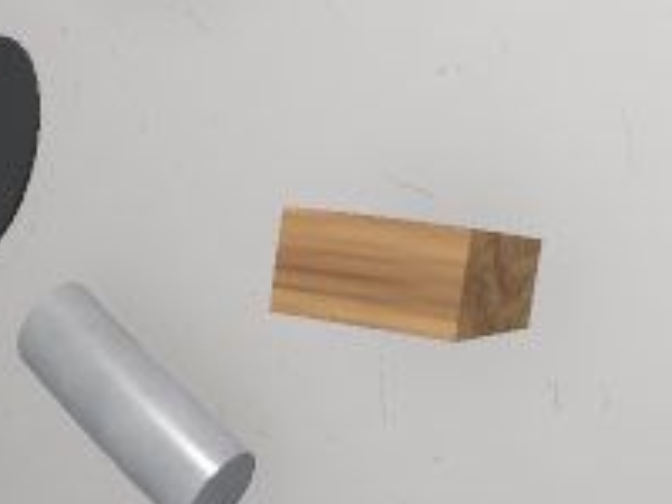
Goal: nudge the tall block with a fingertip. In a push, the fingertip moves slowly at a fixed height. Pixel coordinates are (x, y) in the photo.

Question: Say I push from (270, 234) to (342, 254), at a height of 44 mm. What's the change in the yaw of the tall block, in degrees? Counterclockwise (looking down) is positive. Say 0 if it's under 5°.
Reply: 0
